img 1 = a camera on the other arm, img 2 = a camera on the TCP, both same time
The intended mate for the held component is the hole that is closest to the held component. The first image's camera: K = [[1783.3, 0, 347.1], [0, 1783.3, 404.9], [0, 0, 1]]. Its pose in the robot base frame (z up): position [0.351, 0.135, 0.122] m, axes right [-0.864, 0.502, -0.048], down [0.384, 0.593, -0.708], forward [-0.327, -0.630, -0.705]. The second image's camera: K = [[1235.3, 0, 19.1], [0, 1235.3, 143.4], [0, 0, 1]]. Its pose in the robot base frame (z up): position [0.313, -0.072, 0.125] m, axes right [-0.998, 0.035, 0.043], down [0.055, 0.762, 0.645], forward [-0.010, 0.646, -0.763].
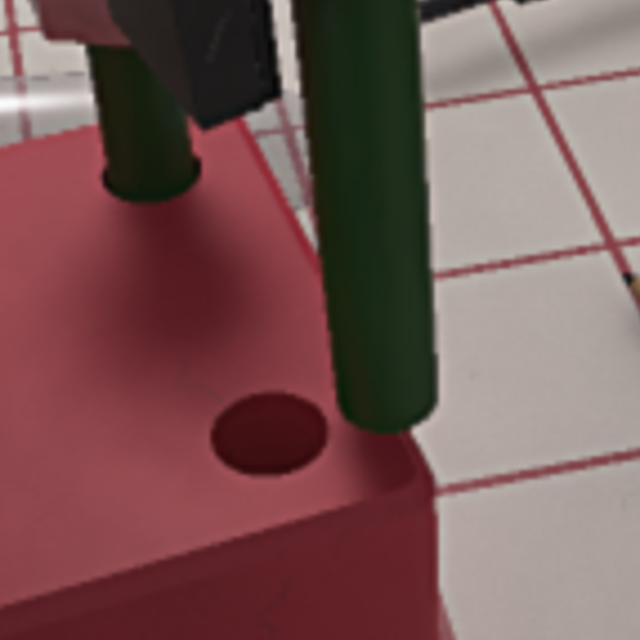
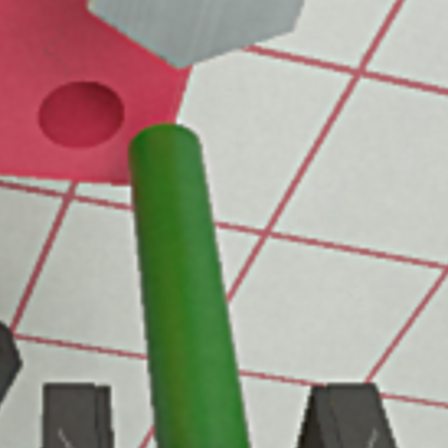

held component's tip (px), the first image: (387, 395)
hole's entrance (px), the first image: (269, 433)
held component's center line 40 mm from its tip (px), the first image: (357, 41)
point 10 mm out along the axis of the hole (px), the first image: (261, 356)
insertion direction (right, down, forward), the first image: [0.05, 0.71, 0.70]
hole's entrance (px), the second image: (81, 115)
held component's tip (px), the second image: (164, 151)
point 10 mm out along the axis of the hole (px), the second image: (88, 167)
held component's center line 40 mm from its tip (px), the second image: (198, 408)
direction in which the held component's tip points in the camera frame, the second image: [0.00, -0.67, 0.75]
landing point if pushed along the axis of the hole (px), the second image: (161, 136)
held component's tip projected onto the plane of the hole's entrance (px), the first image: (388, 417)

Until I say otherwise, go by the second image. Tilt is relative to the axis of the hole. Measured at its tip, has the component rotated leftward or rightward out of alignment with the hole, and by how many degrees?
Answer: Rightward, 3°

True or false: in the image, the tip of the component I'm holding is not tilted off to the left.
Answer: True

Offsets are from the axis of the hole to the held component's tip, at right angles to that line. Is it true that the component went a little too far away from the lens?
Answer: Yes

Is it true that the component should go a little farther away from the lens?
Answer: No
